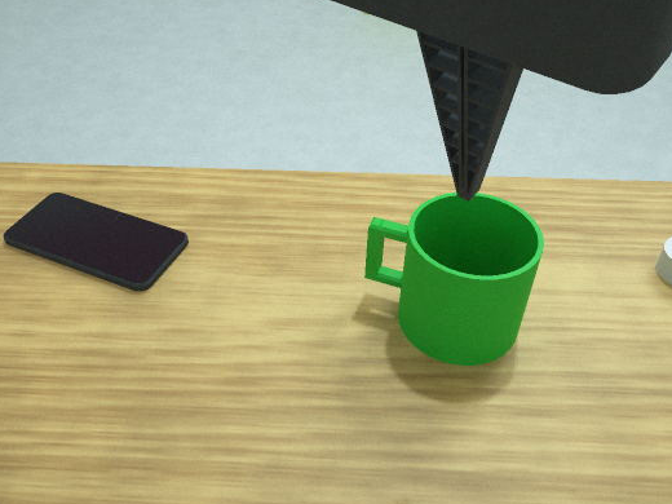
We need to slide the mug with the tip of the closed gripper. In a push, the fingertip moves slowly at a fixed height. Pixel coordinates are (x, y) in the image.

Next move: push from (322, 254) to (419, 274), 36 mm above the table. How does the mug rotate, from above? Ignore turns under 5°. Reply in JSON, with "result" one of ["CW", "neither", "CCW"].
{"result": "neither"}
